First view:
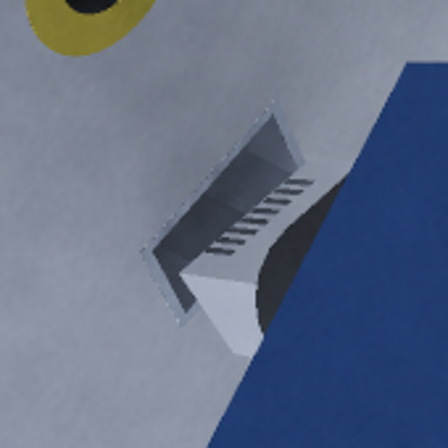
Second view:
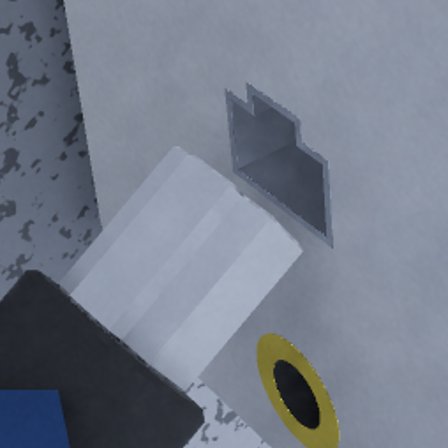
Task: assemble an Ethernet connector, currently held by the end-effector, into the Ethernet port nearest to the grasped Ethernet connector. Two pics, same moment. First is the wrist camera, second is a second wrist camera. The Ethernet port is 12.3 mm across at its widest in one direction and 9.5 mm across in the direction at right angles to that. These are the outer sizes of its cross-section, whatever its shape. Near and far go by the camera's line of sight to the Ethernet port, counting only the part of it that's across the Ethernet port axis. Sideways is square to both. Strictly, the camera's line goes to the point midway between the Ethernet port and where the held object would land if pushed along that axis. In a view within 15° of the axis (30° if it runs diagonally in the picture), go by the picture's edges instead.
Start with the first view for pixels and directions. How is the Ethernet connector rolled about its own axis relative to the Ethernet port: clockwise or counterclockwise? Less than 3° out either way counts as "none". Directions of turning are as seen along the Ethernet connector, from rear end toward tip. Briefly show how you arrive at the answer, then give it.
Across its tip, its midline runs from (204, 313) to (333, 198)
Matched to the Ethernet port, that would run from (211, 321) to (327, 190)
So it's rolled about 7° clockwise
So: Clockwise

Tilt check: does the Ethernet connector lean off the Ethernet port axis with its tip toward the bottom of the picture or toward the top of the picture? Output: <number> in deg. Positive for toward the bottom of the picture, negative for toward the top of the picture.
10

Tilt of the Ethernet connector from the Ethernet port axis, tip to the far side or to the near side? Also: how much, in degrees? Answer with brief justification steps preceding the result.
If it were straight, the Ethernet connector would be seen about 57° from end-on
It's seen about 28° from end-on
Its rear end leans 57 - 28 = 29° to the near side, so its tip points to the far side
So: 29° to the far side
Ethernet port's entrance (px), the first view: (229, 213)
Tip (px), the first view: (270, 254)
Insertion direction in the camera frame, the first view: [-0.83, -0.30, 0.48]
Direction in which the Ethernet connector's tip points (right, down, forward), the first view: [-0.61, 0.09, 0.78]
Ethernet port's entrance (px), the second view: (278, 166)
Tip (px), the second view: (239, 195)
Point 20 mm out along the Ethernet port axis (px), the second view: (69, 269)
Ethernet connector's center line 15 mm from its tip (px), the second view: (119, 339)
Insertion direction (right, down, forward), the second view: [0.85, -0.41, 0.32]
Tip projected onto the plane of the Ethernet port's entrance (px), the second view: (287, 172)
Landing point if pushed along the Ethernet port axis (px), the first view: (217, 227)

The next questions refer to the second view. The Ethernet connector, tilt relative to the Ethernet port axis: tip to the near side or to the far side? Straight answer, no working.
Near side

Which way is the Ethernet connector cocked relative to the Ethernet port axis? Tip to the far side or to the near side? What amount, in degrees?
20° to the near side

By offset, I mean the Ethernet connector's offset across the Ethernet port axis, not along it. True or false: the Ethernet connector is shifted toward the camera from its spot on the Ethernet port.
True

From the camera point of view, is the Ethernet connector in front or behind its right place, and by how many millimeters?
In front, 1.0 mm

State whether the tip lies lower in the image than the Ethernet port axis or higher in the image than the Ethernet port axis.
Lower
